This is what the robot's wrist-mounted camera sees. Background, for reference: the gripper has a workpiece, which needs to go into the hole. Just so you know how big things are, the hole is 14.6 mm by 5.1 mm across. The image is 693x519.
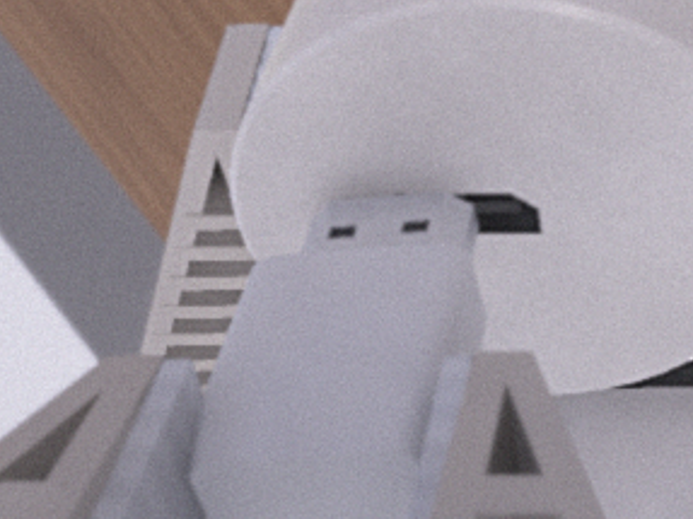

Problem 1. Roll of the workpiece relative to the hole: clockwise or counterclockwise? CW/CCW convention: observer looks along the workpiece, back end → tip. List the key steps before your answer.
Across its tip, its midline runs from (314, 219) to (474, 206)
Matched to the hole, that would run from (313, 215) to (475, 210)
So it's rolled about 4° counterclockwise
Answer: Counterclockwise
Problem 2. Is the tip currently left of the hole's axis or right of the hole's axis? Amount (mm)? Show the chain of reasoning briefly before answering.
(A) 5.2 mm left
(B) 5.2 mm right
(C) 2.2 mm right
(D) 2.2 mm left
Tip at (394, 213), hole at (456, 214)
Gap along the axis ≈ 0.8 mm
Pushed straight in, it lands at (396, 206)
Its miss has a component of 60.4 px left
Scale that way ≈ 11.55 px/mm
Offset = 60.4 / 11.55 = 5.2 mm
Answer: A
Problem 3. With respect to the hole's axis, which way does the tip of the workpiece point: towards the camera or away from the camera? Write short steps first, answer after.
If it were straight, the workpiece would be seen about 48° from end-on
It's seen about 45° from end-on
Its back end leans 48 - 45 = 3° towards the camera, so its tip points away from the camera
Answer: Away
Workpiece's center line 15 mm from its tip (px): (356, 349)
